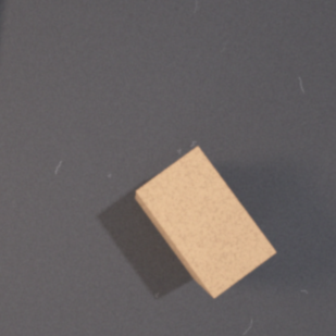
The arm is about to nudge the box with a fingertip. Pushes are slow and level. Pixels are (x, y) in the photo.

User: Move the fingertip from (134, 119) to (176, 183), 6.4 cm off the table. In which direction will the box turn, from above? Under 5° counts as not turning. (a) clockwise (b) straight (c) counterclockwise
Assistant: b

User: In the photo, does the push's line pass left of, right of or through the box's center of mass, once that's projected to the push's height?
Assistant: Through it

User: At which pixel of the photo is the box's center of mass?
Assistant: (195, 221)

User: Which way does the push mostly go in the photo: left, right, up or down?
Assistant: down
